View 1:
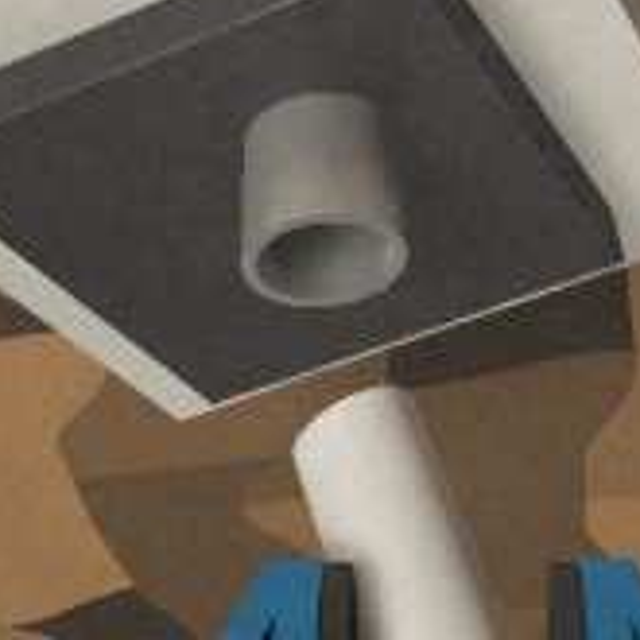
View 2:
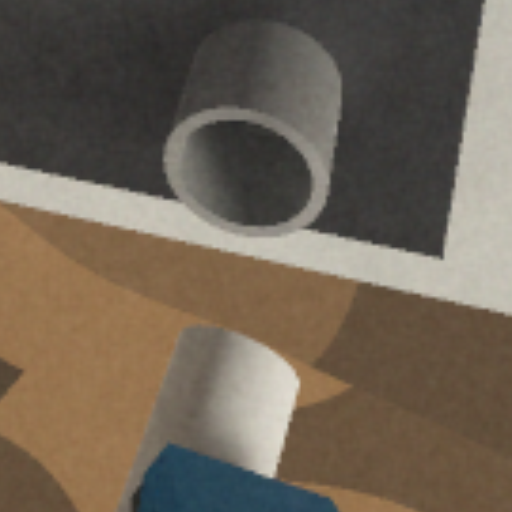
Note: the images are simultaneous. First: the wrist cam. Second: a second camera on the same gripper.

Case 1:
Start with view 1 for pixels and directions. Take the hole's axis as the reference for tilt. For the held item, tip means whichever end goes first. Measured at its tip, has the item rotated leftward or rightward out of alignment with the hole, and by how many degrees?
Leftward, 18°

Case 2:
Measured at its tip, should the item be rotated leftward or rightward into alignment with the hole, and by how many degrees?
Rightward, 18°

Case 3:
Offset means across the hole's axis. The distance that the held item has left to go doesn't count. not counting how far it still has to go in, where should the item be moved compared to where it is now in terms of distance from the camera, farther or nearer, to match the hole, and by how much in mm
farther, 4.2 mm

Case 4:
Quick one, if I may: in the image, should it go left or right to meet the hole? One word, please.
left

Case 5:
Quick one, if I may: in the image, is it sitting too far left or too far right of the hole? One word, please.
right

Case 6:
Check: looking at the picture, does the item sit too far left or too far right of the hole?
Too far right
